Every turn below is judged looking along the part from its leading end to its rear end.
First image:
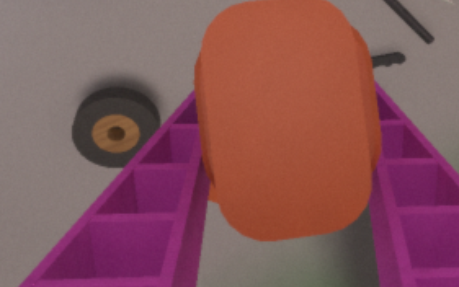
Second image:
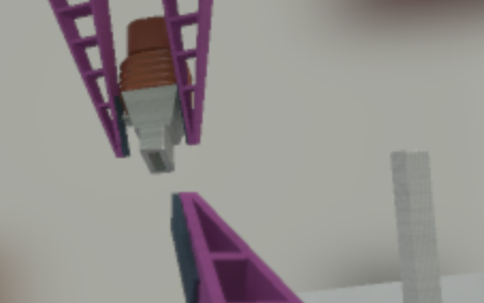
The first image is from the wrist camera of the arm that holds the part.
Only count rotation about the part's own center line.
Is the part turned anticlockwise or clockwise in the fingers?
clockwise

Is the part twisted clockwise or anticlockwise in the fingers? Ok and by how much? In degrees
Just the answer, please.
6° clockwise
